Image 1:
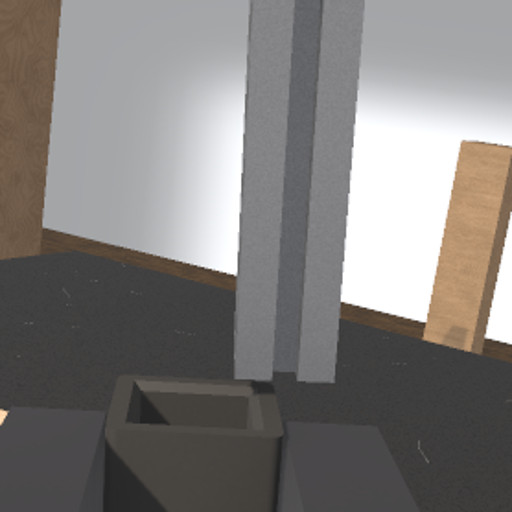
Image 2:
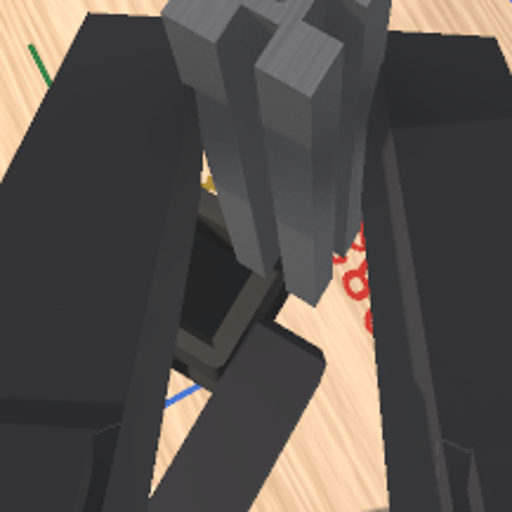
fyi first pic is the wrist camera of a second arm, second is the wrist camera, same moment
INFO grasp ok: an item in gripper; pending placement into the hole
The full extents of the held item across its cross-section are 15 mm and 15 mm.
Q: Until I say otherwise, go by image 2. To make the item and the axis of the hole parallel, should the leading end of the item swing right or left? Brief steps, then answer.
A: Leading end at (299, 245)
50 mm back along its center line: (294, 172)
If it were straight, that would be at (308, 164)
The difference has a component of 14.5 px left
At about 7.51 px/mm, that's 14.5 / 7.51 = 1.9 mm
Its rear end leans asin(1.9 / 50) = 2° that way, so its leading end points right
Answer: Left

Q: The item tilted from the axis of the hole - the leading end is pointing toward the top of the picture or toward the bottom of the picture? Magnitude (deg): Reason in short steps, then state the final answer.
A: Leading end at (299, 245)
50 mm back along its center line: (294, 172)
If it were straight, that would be at (308, 164)
The difference has a component of 7.9 px toward the bottom of the picture
At about 7.3 px/mm, that's 7.9 / 7.3 = 1.1 mm
Its rear end leans asin(1.1 / 50) = 1° that way, so its leading end points toward the top of the picture
Answer: Up, 1°

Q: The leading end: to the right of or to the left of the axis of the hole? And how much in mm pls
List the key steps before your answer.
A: Leading end at (299, 245), hole at (196, 267)
Gap along the axis ≈ 3.4 mm
Pushed straight in, it lands at (298, 250)
Its miss has a component of 102.4 px right
Scale that way ≈ 5.91 px/mm
Offset = 102.4 / 5.91 = 17.3 mm
Answer: Right, 17.3 mm

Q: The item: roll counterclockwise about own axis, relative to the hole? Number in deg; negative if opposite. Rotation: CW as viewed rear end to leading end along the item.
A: -1

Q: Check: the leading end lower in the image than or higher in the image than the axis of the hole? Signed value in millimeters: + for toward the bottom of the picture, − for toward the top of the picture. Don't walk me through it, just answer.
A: -3.2

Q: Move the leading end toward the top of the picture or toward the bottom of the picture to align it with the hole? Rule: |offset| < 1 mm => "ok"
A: Down

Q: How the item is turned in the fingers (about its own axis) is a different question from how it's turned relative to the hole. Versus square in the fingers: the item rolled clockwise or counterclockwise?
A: Clockwise
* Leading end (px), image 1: (281, 364)
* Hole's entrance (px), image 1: (195, 403)
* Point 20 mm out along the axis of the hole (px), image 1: (203, 271)
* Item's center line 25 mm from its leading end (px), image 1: (291, 208)
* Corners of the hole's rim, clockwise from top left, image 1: (141, 383), (249, 388), (254, 426), (135, 420)
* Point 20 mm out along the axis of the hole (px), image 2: (190, 241)
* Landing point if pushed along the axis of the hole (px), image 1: (279, 384)
